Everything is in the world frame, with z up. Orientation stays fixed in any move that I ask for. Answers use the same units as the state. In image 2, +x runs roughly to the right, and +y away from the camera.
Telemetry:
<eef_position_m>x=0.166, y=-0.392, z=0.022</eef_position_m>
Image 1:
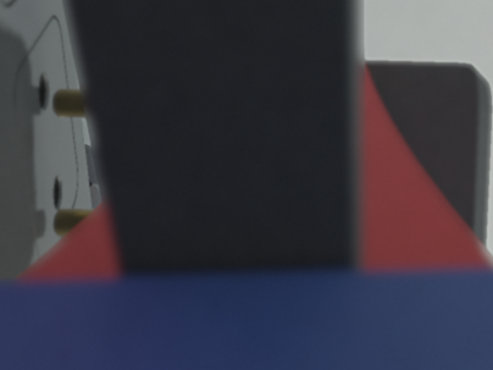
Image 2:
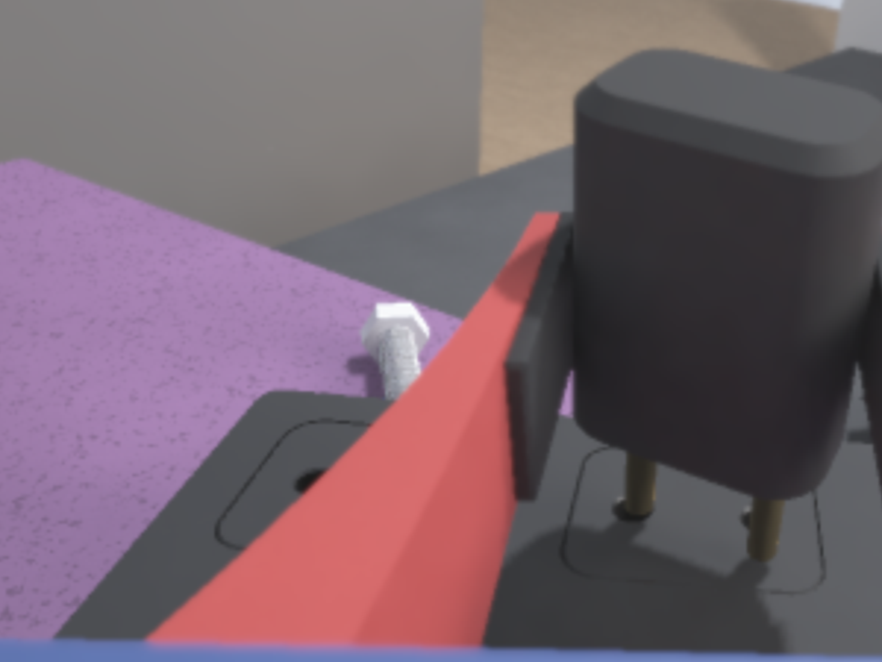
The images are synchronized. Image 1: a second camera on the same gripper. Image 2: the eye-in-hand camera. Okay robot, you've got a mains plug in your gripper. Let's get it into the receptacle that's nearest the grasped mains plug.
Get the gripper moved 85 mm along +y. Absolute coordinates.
x=0.166, y=-0.307, z=0.022
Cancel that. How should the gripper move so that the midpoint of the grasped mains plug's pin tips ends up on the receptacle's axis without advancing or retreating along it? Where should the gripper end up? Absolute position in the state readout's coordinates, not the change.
x=0.166, y=-0.386, z=0.022
